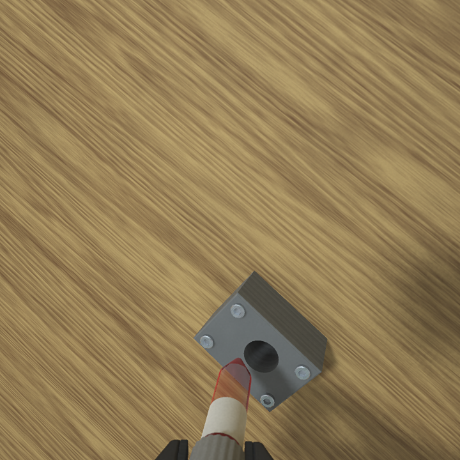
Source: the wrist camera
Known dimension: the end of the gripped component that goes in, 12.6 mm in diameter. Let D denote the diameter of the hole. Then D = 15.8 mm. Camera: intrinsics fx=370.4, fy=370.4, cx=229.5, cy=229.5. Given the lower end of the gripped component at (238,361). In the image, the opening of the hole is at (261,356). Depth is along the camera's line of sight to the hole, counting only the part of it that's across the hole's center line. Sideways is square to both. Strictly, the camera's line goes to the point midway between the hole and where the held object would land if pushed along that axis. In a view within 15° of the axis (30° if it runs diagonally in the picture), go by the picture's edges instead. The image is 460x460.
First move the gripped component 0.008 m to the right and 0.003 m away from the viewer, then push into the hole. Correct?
Not yet. Tilt the gripped component's rear end 10° to the left and 5° away from the viewer, pivoting on its tip. Then make that move, and push it straight in.

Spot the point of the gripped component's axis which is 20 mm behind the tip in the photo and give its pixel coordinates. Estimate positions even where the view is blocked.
(231,393)

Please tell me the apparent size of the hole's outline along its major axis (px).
37

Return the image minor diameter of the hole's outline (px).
30

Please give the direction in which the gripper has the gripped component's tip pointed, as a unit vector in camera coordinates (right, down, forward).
[0.14, -0.23, 0.96]

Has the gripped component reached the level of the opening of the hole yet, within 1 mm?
No

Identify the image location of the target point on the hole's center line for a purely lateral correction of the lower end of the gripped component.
(252,376)

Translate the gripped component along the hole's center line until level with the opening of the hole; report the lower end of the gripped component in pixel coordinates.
(248,342)
